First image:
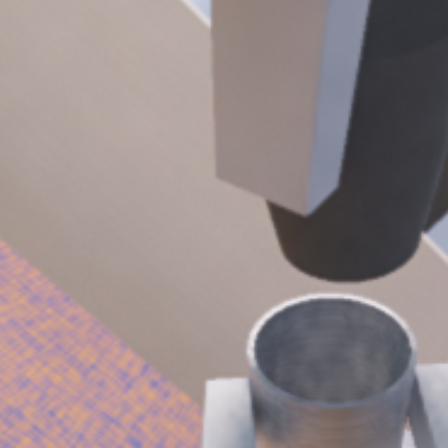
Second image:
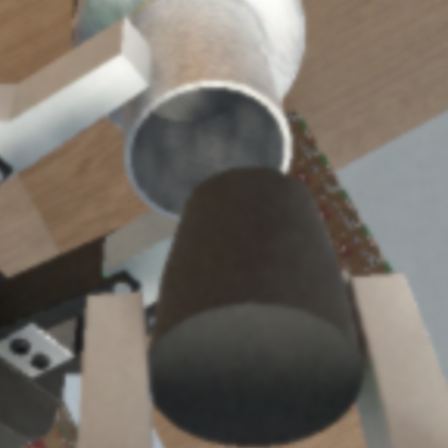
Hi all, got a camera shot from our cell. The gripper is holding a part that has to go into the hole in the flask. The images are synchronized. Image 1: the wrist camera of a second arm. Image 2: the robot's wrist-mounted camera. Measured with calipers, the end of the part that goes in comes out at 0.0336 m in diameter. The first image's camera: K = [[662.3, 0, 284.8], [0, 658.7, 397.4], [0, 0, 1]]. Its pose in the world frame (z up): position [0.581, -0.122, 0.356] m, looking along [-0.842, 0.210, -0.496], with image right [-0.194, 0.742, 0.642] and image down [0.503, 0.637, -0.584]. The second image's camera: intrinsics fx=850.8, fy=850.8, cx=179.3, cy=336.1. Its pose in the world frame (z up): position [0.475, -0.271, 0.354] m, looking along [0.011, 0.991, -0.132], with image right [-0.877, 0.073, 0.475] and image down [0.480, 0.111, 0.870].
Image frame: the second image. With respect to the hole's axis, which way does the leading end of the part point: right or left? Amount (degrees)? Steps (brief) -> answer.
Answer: Leading end at (249,223)
30 mm back along its center line: (251,331)
If it were straight, that would be at (272,331)
The difference has a component of 20.1 px left
At about 5.79 px/mm, that's 20.1 / 5.79 = 3.5 mm
Its rear end leans asin(3.5 / 30) = 7° that way, so its leading end points right
So: 7 degrees right
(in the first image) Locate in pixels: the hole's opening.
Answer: (331,345)
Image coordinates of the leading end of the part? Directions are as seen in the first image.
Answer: (349,234)
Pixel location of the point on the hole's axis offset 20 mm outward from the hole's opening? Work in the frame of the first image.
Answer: (335,269)
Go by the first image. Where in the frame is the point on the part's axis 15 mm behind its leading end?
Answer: (348,166)
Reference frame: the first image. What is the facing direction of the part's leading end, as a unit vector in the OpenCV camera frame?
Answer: [0.08, 0.61, 0.79]
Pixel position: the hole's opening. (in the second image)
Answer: (208,157)
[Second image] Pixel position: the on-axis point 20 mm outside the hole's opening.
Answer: (217,213)
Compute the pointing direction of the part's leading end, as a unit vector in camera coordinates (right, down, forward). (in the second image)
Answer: [0.05, -0.72, 0.70]
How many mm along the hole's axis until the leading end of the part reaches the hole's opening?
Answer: 24.3 mm
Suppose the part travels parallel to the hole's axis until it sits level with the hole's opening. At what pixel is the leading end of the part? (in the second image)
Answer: (235,154)
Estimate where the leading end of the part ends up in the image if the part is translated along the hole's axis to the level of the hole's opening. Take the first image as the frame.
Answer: (343,329)
